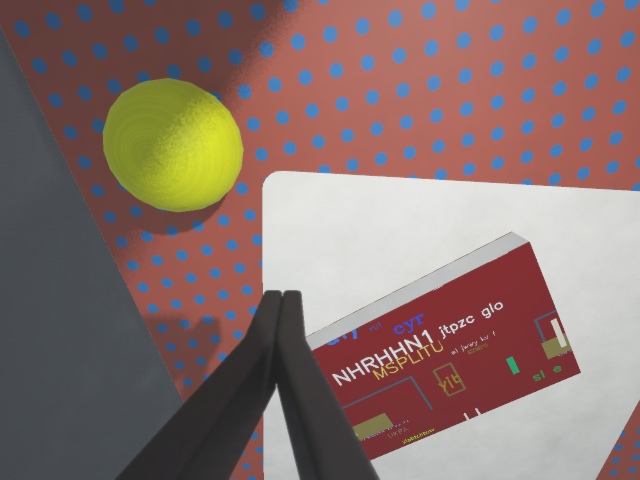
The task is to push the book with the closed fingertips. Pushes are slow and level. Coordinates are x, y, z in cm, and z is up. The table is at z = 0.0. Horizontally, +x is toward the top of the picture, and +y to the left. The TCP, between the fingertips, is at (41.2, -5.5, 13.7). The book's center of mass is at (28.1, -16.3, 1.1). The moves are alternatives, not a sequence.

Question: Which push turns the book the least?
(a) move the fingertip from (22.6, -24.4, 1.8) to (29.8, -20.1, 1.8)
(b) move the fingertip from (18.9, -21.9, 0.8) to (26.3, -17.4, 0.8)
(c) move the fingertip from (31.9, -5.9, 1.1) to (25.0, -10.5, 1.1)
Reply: (b)

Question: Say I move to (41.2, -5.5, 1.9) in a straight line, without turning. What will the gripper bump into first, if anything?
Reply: Nothing

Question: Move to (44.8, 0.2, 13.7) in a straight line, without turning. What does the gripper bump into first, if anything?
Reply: Nothing

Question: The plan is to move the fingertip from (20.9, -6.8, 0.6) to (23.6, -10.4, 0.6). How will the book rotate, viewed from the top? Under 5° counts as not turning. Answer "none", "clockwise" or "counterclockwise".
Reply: none

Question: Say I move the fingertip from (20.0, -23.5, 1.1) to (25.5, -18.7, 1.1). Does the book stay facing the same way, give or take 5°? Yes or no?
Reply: Yes

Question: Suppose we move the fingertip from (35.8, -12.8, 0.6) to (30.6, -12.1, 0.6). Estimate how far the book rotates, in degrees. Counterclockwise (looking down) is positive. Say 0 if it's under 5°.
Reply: 18

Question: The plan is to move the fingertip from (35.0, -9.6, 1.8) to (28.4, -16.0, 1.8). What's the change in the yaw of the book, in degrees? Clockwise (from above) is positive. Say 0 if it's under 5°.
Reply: 0

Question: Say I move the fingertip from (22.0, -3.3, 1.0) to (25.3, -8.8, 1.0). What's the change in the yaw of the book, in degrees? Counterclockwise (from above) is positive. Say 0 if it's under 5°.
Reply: 0

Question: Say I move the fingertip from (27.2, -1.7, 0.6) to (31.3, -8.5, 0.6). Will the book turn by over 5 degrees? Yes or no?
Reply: Yes
